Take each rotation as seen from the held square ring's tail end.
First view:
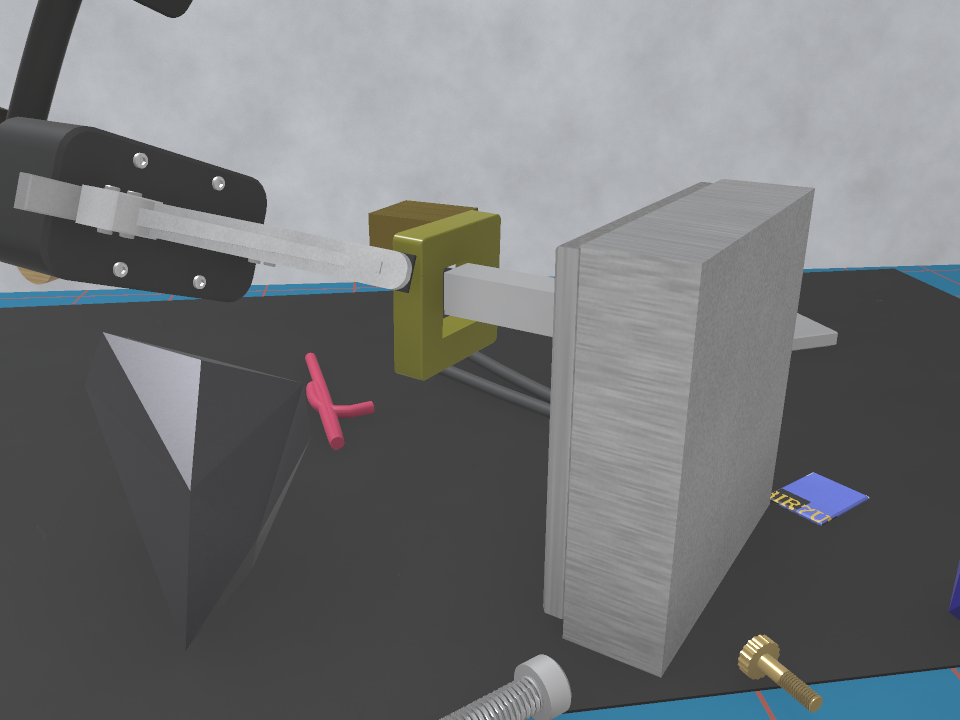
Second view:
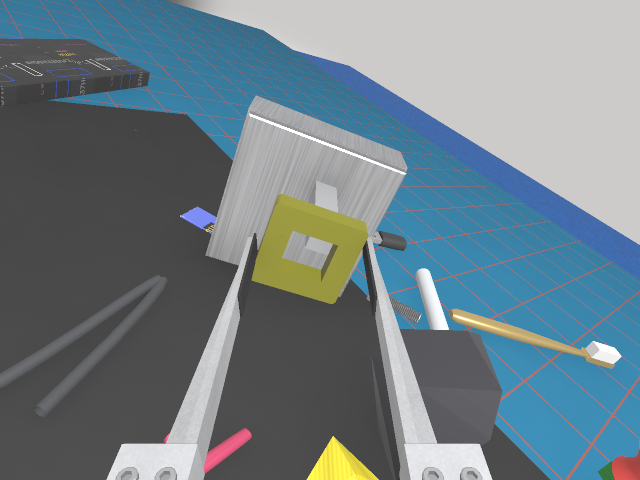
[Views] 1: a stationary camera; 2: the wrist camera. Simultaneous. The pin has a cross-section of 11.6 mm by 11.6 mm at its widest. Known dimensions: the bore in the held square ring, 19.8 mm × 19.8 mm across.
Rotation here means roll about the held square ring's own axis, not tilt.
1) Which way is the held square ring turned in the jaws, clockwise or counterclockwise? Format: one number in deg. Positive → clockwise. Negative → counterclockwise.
21
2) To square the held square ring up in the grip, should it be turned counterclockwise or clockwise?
Counterclockwise
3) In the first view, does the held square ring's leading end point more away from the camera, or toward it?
Toward
